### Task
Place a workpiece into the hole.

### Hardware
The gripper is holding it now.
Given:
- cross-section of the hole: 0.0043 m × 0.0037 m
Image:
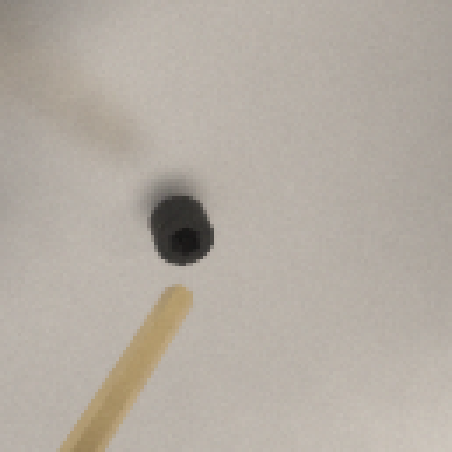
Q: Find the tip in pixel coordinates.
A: (178, 297)

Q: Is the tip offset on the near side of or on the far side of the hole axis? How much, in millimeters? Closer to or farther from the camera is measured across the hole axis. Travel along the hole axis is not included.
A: 2.1 mm to the near side

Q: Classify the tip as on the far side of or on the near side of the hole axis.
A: Near side

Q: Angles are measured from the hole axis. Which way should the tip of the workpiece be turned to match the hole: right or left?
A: Left

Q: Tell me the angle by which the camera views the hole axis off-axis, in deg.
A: 31

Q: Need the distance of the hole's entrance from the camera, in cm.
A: 17.7 cm

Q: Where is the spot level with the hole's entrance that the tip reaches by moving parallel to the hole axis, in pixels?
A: (158, 235)

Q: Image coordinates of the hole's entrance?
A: (185, 241)

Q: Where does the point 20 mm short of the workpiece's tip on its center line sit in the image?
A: (124, 383)

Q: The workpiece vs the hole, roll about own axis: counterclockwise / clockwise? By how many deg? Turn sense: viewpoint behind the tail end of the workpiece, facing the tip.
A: Can't tell exactly from this view: somewhere between 27° clockwise and 6° counterclockwise. A closer look or another angle would help.

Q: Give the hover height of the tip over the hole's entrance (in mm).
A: 14.7

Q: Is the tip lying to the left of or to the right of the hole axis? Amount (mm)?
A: 2.8 mm left

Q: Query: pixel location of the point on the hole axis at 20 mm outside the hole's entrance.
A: (216, 327)

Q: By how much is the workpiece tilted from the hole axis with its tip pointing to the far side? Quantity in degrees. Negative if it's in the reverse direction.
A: 12

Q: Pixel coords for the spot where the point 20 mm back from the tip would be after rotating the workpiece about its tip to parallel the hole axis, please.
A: (212, 397)

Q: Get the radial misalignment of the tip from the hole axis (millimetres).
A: 3.5
